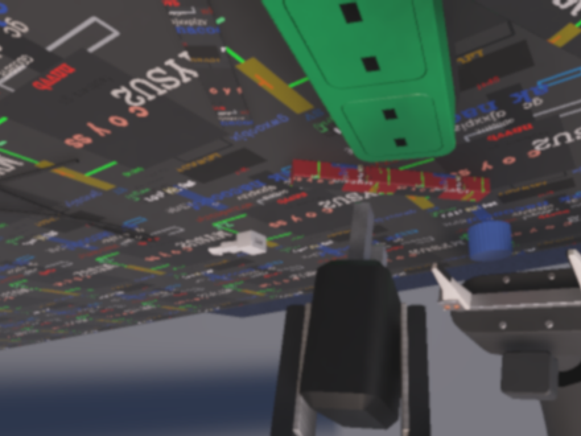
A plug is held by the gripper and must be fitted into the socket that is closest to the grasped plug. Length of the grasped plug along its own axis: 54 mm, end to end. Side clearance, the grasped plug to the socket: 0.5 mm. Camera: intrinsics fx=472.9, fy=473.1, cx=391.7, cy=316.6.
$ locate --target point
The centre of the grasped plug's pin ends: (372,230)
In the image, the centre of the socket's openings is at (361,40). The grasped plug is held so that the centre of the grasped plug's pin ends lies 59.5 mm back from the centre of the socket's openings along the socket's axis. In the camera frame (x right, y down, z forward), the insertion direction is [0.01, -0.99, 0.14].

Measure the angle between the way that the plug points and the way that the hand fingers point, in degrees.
10
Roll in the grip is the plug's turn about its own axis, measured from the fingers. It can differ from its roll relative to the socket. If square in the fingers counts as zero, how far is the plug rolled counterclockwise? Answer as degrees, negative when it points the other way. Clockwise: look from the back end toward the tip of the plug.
9
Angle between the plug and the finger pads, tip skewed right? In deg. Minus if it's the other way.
4
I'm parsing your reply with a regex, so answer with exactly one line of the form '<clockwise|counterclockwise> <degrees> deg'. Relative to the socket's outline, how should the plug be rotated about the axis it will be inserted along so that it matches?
counterclockwise 3 deg
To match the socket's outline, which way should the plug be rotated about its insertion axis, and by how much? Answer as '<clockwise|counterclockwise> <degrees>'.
counterclockwise 3
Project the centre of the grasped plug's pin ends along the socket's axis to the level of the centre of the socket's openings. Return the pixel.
(375,40)
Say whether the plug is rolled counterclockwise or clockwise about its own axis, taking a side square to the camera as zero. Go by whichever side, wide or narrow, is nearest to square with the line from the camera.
Counterclockwise
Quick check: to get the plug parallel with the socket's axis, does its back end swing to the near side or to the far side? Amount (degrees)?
12° to the far side
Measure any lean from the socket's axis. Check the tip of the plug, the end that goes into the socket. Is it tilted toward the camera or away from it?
Away from it
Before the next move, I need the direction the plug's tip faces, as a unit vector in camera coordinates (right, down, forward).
[0.08, -0.93, 0.35]
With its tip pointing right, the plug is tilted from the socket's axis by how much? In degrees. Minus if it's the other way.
4
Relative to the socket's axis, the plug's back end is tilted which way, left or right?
Left
